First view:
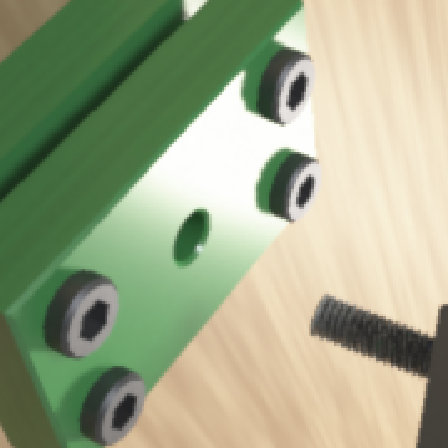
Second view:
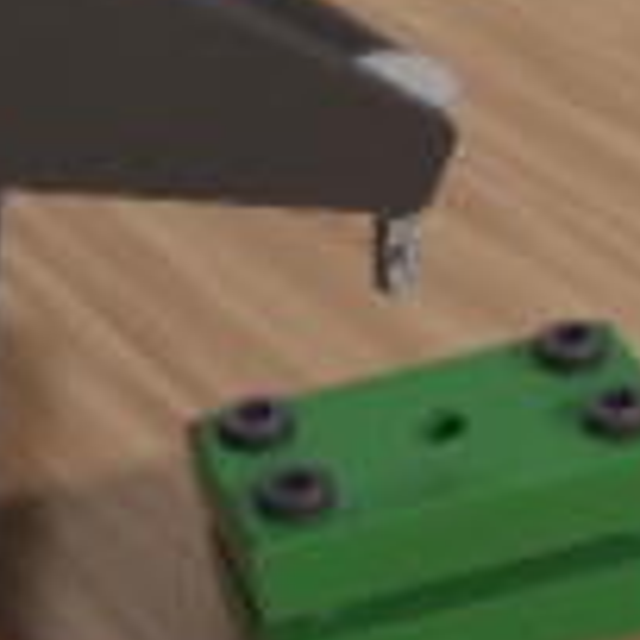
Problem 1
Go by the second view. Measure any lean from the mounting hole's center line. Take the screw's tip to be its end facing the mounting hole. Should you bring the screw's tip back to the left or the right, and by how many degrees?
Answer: The right, 8°

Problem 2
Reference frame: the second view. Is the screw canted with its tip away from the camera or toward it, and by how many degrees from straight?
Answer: Tip away from the camera, 4°

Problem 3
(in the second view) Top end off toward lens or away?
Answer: toward

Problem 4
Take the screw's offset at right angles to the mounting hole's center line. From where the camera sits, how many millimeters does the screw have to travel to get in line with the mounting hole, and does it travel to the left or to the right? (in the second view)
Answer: 1.8 mm, to the right

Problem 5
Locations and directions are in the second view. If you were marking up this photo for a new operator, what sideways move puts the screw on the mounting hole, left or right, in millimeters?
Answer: Right, 1.8 mm

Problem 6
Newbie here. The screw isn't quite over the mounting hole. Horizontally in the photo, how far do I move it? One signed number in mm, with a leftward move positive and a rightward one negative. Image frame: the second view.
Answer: -1.8 mm
